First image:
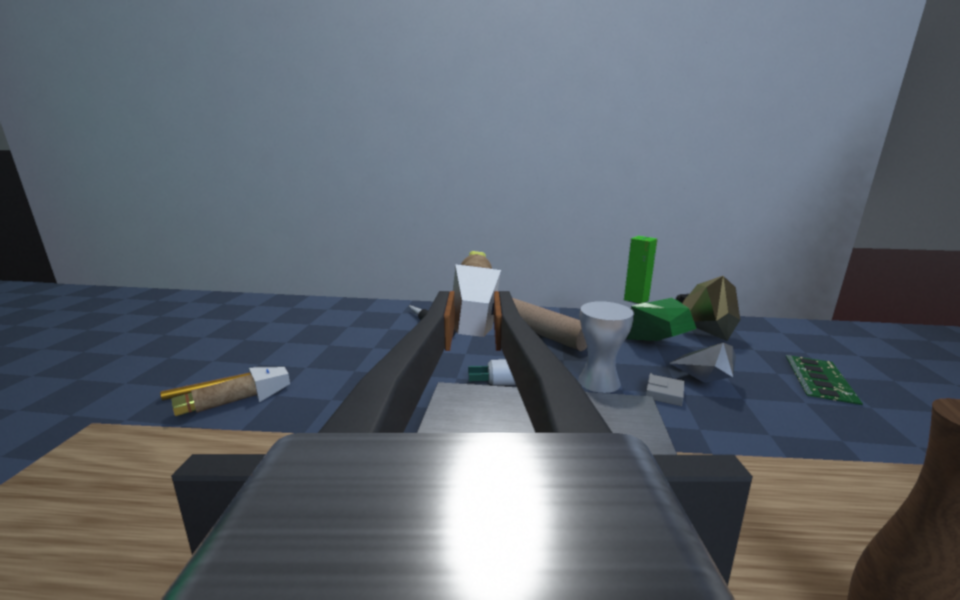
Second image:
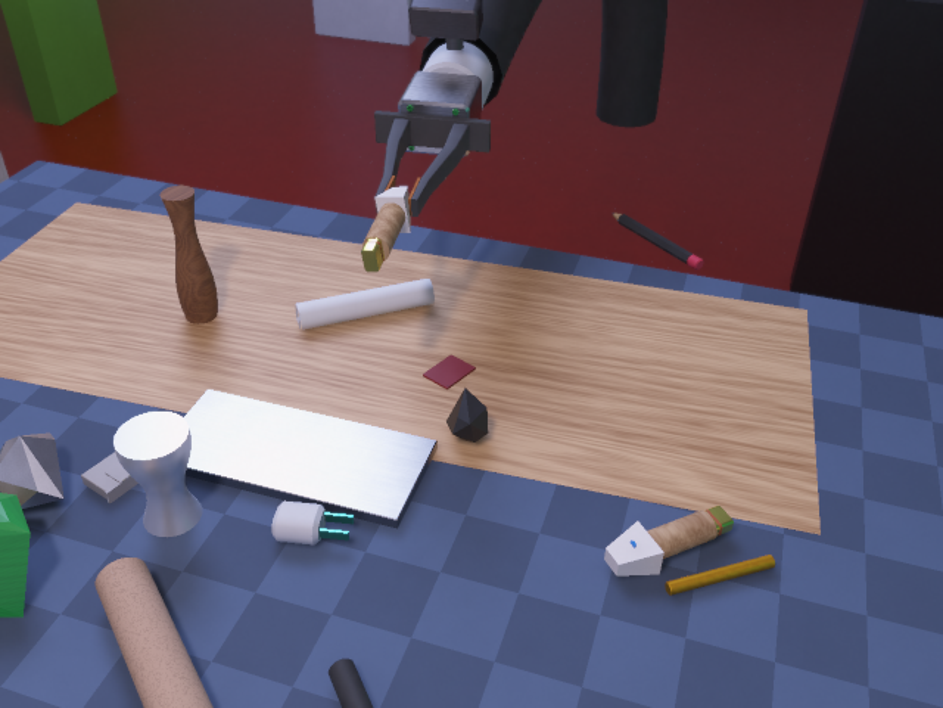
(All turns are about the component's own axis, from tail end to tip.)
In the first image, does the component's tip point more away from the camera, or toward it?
away

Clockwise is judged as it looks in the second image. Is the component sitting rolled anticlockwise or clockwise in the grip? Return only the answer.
anticlockwise

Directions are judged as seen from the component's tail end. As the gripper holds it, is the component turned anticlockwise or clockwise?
clockwise

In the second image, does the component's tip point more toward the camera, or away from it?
toward

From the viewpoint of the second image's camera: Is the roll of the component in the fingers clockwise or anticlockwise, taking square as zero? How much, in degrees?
anticlockwise, 7°
